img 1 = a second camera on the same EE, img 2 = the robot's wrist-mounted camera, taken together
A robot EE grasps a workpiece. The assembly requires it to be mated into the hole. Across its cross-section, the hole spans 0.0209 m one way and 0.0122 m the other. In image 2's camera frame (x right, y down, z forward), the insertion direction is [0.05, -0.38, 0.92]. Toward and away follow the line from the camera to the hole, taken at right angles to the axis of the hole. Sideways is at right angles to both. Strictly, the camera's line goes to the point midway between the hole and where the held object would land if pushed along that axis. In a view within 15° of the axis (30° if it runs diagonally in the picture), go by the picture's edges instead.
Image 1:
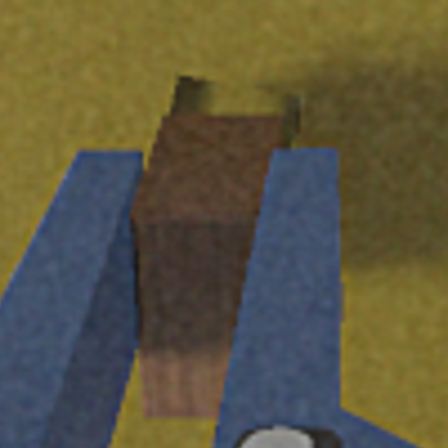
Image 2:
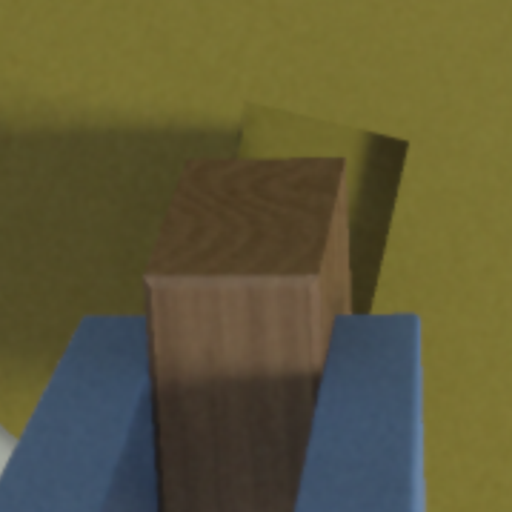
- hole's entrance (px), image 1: (220, 186)
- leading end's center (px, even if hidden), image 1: (228, 207)
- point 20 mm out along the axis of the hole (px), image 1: (214, 276)
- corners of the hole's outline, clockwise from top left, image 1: (177, 74), (305, 97), (261, 293), (136, 273)
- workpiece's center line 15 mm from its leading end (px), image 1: (209, 287)
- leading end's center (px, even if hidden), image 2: (273, 282)
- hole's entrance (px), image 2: (300, 244)
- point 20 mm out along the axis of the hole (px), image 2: (243, 384)
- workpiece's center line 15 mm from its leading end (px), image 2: (247, 378)
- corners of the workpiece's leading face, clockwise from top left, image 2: (196, 162), (338, 162), (347, 398), (209, 399)
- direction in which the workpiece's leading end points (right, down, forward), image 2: [-0.04, -0.33, 0.94]
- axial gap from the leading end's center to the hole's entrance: 0.56 cm
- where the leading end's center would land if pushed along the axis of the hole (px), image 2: (288, 246)
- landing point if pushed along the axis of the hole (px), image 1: (229, 184)
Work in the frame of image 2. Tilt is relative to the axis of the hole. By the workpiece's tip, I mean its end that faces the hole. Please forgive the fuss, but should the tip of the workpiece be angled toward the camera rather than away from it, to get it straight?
Yes
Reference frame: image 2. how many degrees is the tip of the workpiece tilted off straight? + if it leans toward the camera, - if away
-5°
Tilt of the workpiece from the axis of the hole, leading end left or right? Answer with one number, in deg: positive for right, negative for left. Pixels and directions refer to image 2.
-3
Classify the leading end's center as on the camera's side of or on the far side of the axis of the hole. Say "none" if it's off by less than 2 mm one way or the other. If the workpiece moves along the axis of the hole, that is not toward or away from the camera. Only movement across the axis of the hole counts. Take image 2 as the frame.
none
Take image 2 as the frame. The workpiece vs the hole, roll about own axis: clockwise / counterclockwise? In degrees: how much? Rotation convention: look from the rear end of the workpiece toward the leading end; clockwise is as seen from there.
13° counterclockwise
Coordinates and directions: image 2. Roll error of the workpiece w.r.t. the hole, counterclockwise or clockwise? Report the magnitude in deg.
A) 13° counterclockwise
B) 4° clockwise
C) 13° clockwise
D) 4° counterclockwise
A
